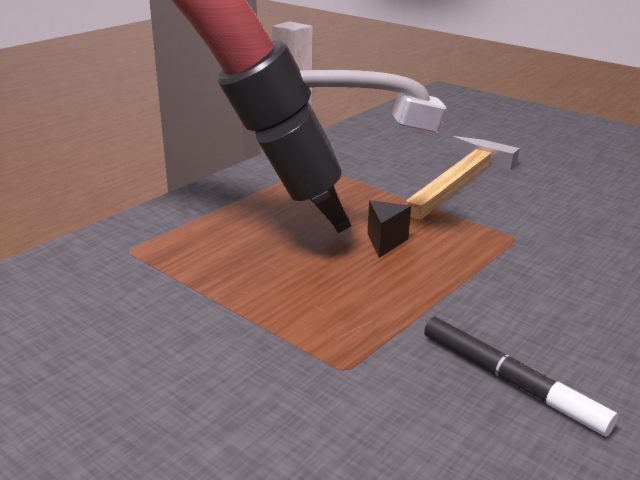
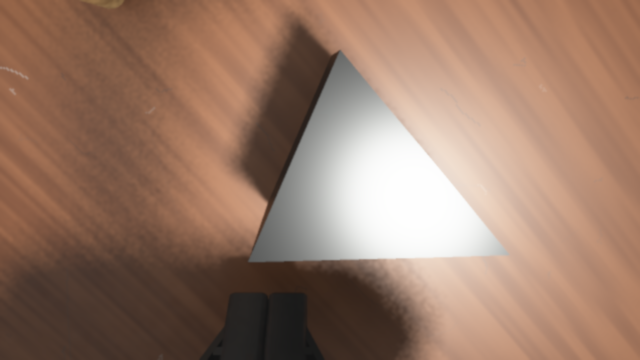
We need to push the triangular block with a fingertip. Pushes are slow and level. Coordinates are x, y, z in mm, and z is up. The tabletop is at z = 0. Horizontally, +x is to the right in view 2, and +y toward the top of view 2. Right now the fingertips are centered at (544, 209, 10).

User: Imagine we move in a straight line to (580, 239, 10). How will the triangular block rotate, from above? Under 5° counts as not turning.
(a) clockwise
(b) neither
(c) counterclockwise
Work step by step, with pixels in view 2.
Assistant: The push goes from (270, 309) to (428, 188).
In view 2, it goes mostly right.
The center of mass is at (357, 171). Projected to the push's height, it's at (354, 163).
The push's line passes below the center of mass.
Pushing right, below the center of mass, turns it counterclockwise.
Answer: c
